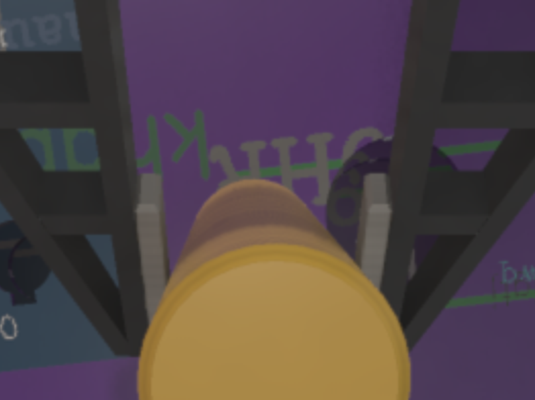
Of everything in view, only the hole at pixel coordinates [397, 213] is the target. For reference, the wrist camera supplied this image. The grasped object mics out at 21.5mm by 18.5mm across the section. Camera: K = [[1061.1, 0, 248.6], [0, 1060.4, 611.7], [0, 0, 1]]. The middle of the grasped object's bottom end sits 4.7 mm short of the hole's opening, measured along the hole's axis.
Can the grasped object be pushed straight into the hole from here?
No. Tilt the grasped object's rear end 11° toward the top of the picture, pivoting on its leading end. Roll it 6° anticlockwise, as seen from its rear end. Shift the grasped object 21.1 mm to the right and 5.3 mm toward the top of the picture. Then guide it straight in.
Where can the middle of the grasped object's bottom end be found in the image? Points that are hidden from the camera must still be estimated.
(254, 248)
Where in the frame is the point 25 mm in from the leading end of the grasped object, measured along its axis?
(257, 269)
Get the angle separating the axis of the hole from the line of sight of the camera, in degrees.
10°
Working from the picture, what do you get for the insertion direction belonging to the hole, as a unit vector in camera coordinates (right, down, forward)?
[-0.01, -0.24, 0.97]
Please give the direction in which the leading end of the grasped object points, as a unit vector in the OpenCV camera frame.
[-0.01, -0.42, 0.91]
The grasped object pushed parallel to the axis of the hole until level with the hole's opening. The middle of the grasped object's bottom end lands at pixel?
(253, 251)
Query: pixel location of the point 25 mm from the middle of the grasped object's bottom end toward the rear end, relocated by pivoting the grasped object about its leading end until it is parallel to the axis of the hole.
(256, 228)
